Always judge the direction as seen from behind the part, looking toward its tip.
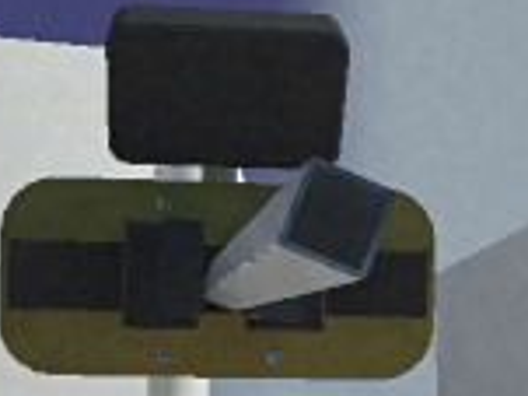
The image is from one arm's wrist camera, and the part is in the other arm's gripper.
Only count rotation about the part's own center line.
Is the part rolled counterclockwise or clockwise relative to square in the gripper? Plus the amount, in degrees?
Counterclockwise, 20.9 deg
